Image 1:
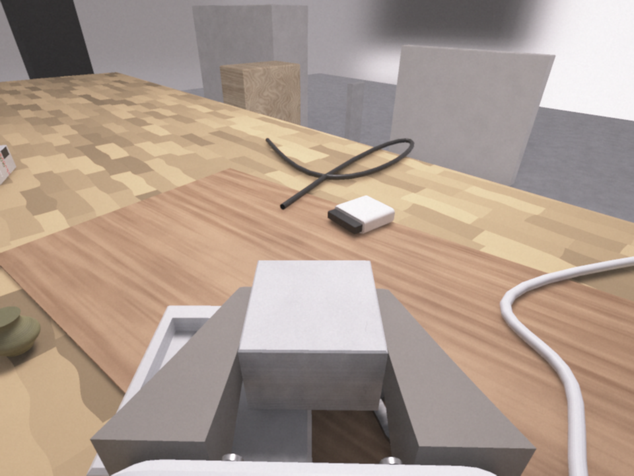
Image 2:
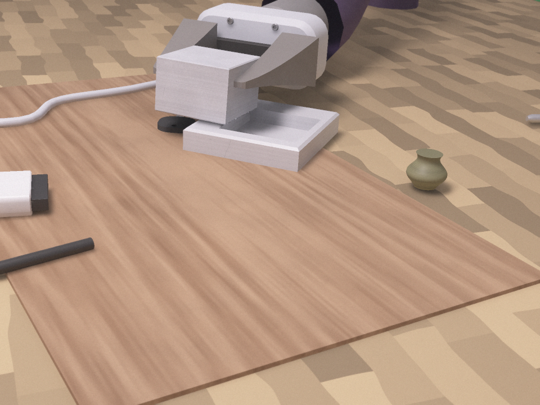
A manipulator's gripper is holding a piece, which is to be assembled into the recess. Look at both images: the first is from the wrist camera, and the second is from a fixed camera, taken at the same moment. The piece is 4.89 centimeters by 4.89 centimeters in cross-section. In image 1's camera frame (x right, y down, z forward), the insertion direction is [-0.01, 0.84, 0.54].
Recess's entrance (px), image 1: (211, 357)
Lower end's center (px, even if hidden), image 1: (313, 357)
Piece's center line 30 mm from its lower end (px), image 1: (313, 307)
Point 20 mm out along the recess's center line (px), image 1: (204, 324)
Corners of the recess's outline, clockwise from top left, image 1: (172, 317), (272, 317), (261, 410), (130, 410)
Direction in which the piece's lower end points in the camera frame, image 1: [0.01, 0.82, 0.57]
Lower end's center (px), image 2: (207, 109)
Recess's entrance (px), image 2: (271, 123)
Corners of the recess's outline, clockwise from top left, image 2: (218, 128), (250, 107), (321, 119), (295, 142)
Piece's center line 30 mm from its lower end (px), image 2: (210, 63)
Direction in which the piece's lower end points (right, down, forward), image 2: [-0.09, 0.92, 0.37]
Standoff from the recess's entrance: 1.6 mm
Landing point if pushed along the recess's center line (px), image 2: (207, 112)
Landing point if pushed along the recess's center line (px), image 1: (313, 359)
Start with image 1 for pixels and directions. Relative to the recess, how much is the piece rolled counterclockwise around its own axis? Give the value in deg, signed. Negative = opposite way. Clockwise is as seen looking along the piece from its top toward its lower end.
-1.2
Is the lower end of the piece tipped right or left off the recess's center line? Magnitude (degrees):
Right, 1.4°
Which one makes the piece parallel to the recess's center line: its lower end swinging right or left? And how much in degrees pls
Left, 1.4°
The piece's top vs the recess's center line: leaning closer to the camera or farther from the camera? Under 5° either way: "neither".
neither
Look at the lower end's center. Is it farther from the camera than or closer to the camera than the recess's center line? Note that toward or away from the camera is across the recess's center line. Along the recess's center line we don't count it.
Closer
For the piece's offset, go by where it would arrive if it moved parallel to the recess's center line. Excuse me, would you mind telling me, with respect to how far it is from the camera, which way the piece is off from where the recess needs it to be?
Too near the camera
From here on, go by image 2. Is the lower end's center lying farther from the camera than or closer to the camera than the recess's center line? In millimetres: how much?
Farther, 18.2 mm
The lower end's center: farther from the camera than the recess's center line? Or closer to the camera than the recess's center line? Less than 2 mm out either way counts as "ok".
Farther
